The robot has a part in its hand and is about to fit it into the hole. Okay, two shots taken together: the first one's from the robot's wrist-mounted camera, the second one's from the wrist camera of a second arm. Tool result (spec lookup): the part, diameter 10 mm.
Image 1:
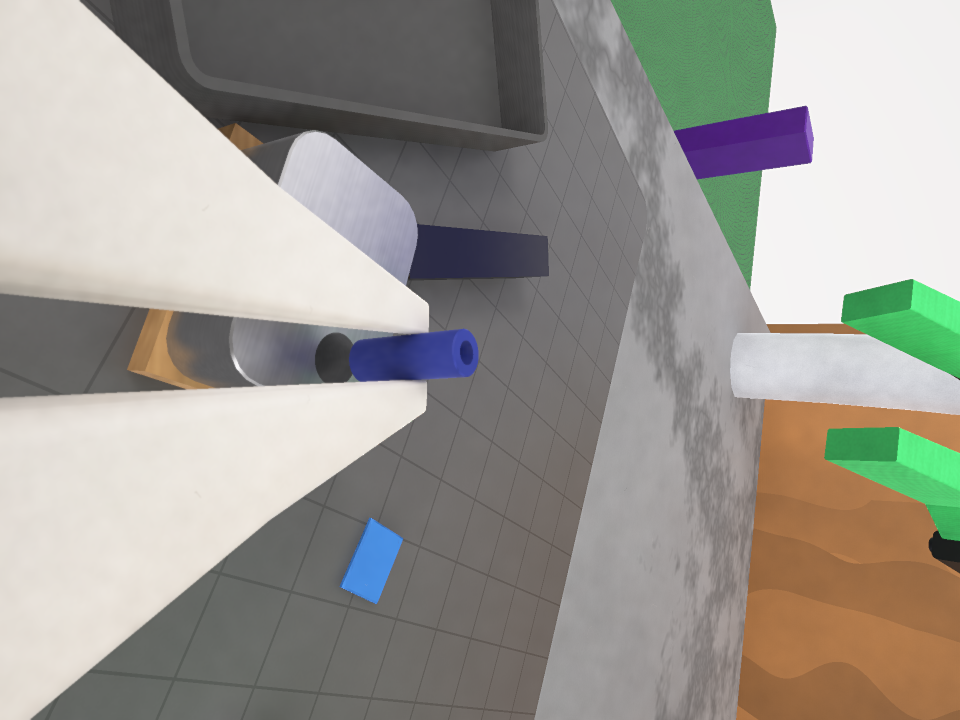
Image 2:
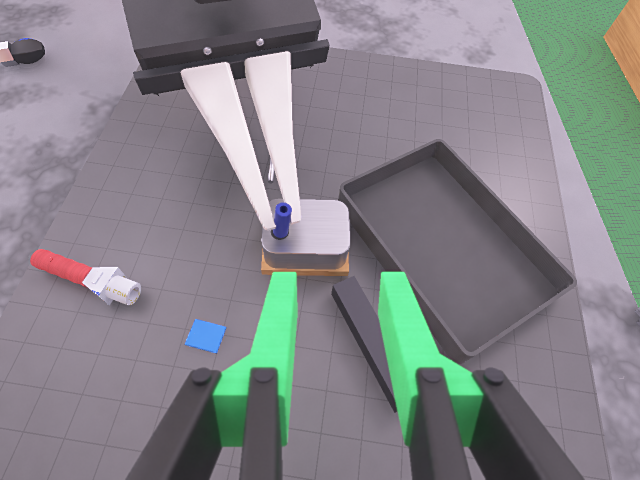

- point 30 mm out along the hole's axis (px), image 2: [278, 206]
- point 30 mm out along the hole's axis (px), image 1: [438, 362]
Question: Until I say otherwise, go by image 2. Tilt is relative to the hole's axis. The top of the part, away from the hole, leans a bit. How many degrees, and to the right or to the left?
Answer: 6° to the right
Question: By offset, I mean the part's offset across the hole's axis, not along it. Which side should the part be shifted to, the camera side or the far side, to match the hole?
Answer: The far side, 3 mm.
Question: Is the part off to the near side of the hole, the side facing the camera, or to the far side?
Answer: near
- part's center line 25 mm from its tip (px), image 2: [283, 211]
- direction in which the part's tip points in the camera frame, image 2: [-0.15, 0.45, 0.88]
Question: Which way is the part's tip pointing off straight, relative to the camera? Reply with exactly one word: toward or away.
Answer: away
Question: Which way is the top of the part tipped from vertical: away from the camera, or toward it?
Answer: toward
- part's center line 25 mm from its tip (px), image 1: [455, 353]
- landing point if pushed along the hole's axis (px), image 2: [280, 235]
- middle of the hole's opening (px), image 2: [279, 231]
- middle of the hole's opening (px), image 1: [336, 359]
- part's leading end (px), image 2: [280, 231]
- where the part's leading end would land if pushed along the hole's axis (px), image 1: [346, 360]
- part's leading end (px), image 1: [364, 361]
